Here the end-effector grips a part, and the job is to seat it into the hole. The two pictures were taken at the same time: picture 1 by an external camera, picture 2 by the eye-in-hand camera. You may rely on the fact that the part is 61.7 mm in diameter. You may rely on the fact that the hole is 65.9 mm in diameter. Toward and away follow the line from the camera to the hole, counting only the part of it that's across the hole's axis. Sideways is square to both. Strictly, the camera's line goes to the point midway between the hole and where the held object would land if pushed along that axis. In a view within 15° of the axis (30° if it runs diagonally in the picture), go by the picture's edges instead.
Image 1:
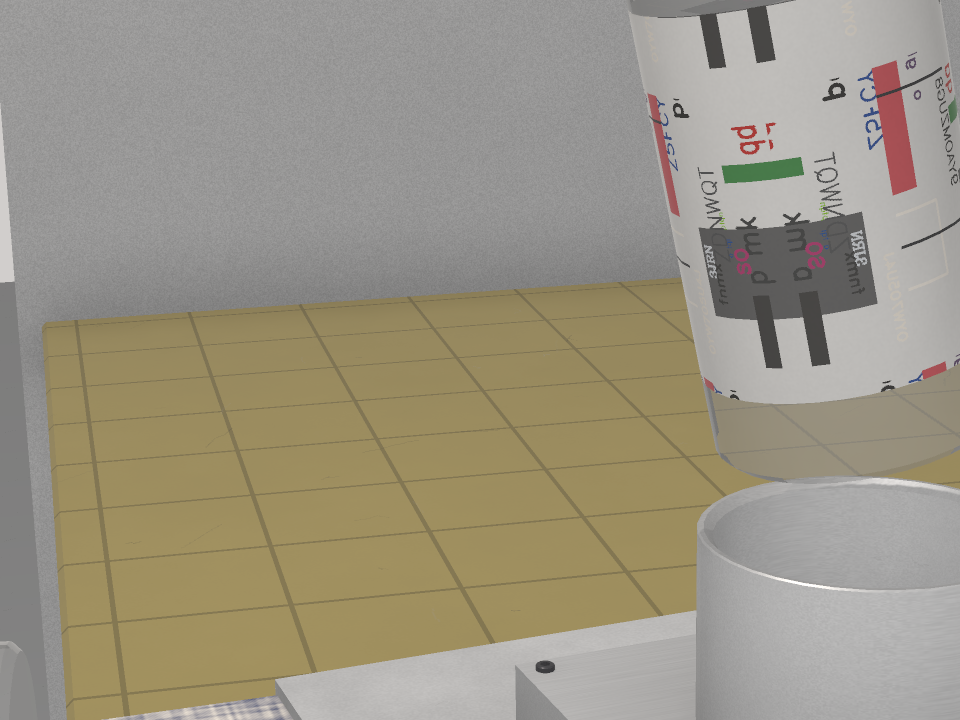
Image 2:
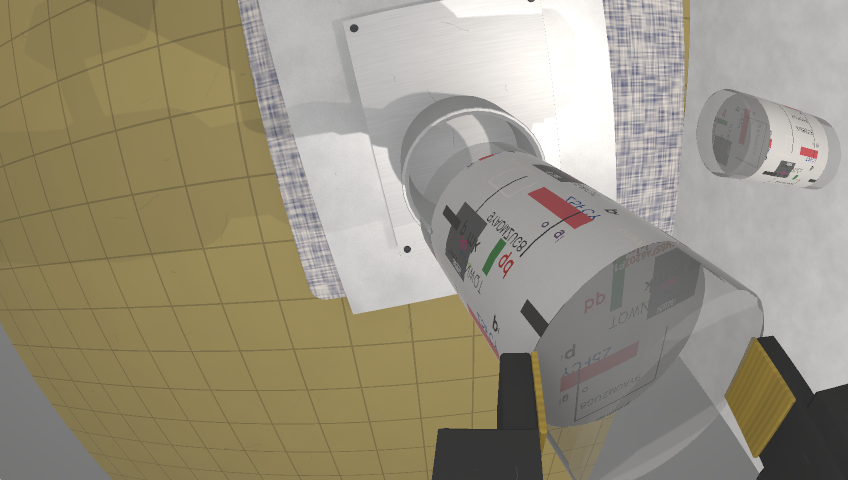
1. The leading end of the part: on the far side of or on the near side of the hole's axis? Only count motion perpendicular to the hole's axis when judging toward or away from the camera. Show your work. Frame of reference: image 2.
Image 2: leading end at [485, 207], hole at [476, 181]
Image 1: leading end at [858, 429], hole at [865, 528]
Let g be the gap along the axis, d the offset away from image 2's camera, and s the offset to the right in image 2
s ≈ -2.2 mm
In image 2 it looks 12.3 mm out along the axis: 0.37 g + 0.93 d + 0.01 s = 12.3
In image 1 it looks 21.4 mm out along the axis: 0.94 g + 0.22 d - 0.25 s = 21.4
Solving: g = 21.0 mm, d = 4.9 mm
Answer: far side

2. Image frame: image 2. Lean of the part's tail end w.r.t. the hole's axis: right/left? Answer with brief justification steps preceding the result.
Leading end at [485, 207]
50 mm back along its center line: [540, 260]
If it were straight, that would be at [513, 263]
The difference has a component of 25.6 px right
At about 2.86 px/mm, that's 25.6 / 2.86 = 9.0 mm
Its tail end leans asin(9.0 / 50) = 10° that way, so its leading end points left
Answer: right
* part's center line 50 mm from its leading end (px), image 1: [818, 209]
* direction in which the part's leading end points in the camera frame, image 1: [0.22, 0.93, 0.30]
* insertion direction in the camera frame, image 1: [0.02, 0.96, 0.26]
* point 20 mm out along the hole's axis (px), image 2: [484, 195]
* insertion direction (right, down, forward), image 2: [-0.08, -0.46, 0.89]
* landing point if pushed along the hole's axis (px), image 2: [477, 191]
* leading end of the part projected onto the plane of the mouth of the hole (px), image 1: [855, 520]

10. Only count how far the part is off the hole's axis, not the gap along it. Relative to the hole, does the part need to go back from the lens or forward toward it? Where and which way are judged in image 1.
Forward toward the lens, 5.0 mm.

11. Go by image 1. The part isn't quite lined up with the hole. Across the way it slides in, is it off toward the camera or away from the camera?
away

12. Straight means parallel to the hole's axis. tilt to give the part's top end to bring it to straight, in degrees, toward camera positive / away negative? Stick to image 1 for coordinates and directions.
-4°

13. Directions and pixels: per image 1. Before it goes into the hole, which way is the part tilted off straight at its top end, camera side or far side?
Camera side
